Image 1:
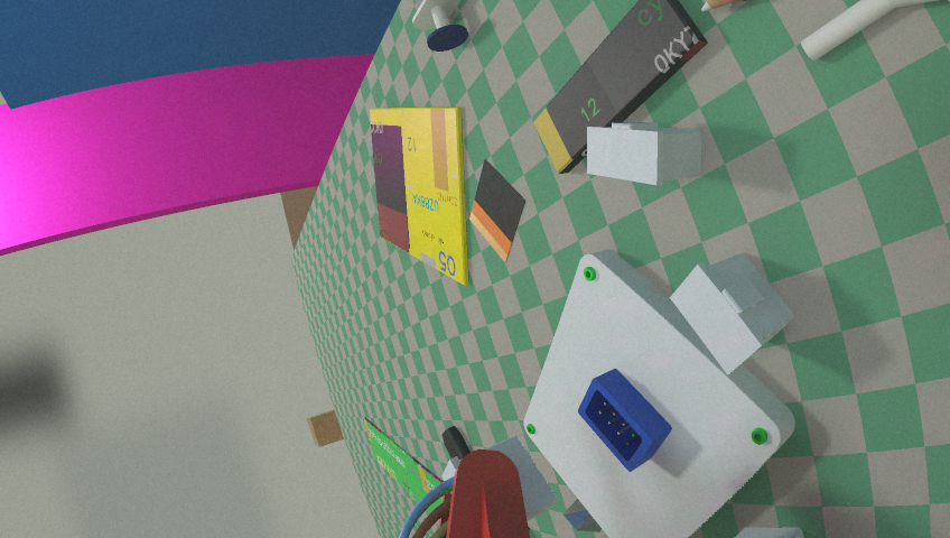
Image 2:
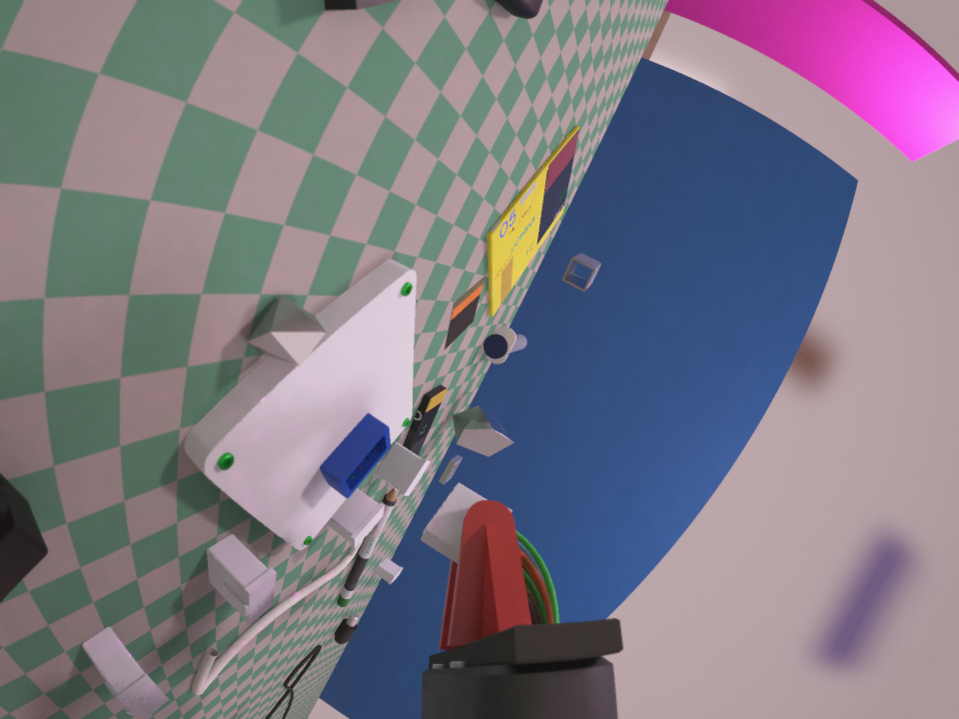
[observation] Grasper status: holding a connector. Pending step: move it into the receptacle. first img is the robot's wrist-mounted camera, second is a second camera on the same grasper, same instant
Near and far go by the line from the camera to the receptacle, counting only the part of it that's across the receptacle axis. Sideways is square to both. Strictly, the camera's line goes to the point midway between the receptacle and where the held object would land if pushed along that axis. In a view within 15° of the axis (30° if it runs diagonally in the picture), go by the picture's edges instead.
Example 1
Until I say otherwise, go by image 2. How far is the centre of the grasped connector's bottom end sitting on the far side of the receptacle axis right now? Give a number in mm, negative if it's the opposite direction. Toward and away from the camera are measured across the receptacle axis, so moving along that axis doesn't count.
-2

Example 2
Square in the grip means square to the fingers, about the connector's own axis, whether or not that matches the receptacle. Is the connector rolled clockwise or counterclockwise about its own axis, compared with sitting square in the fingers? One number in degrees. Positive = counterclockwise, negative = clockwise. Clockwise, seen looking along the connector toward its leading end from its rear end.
0

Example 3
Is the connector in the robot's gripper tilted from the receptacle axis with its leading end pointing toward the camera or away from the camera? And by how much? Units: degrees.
0°

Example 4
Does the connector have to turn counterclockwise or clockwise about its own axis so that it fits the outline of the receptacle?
Counterclockwise
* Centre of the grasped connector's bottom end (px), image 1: [530, 474]
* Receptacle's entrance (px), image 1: [612, 425]
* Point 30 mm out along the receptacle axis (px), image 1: [527, 471]
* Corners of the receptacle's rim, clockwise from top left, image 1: [596, 388], [643, 440], [627, 462], [584, 412]
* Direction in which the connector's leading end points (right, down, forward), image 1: [0.84, -0.21, 0.49]
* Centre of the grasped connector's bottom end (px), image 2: [439, 511]
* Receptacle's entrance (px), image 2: [367, 463]
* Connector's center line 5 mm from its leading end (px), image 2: [453, 520]
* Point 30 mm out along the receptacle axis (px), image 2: [443, 515]
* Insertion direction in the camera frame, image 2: [-0.85, -0.48, 0.22]
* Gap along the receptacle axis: 29 mm
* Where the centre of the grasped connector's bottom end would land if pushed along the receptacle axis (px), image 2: [366, 461]
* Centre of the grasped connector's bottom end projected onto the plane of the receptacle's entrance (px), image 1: [610, 431]
